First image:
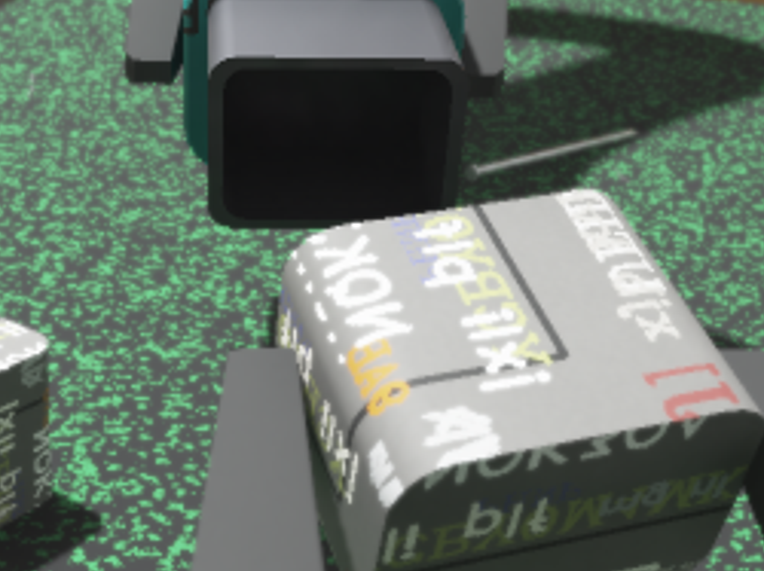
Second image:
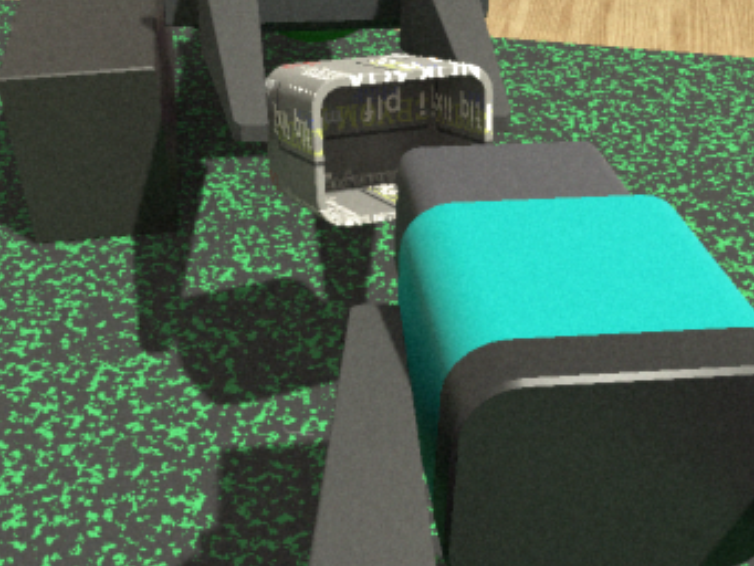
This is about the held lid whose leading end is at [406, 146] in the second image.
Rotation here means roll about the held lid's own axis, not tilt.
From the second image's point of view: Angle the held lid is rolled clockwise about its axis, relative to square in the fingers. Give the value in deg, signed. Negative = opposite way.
-2
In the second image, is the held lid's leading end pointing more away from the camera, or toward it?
toward
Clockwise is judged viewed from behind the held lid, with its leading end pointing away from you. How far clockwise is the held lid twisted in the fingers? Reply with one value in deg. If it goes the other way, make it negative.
2
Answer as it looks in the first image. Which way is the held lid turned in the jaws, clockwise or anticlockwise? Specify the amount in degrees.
2° clockwise
